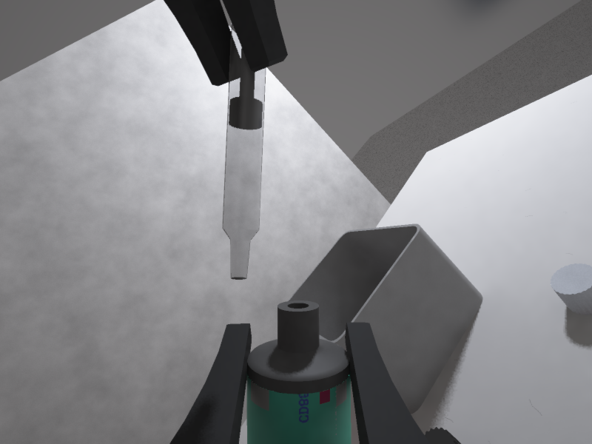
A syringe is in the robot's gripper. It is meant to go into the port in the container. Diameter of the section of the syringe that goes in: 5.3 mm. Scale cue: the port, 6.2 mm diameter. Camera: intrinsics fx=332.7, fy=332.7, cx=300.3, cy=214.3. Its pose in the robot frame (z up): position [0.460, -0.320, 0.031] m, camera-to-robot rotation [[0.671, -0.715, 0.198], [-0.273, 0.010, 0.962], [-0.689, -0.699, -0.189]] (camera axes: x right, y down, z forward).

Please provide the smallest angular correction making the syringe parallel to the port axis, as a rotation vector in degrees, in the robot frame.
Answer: [0, -3, 0]
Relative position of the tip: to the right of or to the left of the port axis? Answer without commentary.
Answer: left
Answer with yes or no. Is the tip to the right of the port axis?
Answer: no
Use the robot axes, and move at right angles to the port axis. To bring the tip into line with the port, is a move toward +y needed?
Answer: yes
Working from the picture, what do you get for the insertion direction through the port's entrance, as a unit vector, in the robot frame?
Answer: [-0.71, 0.00, -0.70]
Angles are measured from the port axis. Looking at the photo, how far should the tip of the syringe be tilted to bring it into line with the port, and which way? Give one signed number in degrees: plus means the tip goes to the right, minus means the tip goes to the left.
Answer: 3°
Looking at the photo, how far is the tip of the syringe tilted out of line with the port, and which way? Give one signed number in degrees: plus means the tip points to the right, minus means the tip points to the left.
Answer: -3°
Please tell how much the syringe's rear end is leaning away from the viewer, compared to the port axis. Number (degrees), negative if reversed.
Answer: 1
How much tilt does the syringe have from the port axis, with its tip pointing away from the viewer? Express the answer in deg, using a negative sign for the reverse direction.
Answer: -1
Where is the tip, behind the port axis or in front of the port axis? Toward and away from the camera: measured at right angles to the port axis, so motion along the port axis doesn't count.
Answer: in front
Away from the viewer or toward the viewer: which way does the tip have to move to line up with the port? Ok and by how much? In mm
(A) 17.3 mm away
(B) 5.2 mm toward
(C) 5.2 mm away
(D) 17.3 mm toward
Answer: C
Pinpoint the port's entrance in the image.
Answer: [298, 305]
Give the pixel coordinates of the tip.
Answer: [238, 278]
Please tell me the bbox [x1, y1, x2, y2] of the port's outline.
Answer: [287, 302, 308, 308]
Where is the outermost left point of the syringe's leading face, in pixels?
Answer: [230, 278]
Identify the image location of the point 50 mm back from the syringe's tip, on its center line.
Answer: [246, 91]
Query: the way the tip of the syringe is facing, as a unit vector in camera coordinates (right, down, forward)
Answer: [-0.04, 1.00, -0.03]
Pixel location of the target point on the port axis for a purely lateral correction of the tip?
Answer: [297, 273]
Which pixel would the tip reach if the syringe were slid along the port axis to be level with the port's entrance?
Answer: [239, 312]
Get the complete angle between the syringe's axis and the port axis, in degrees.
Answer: 3 degrees
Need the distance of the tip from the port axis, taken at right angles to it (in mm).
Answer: 16.9 mm
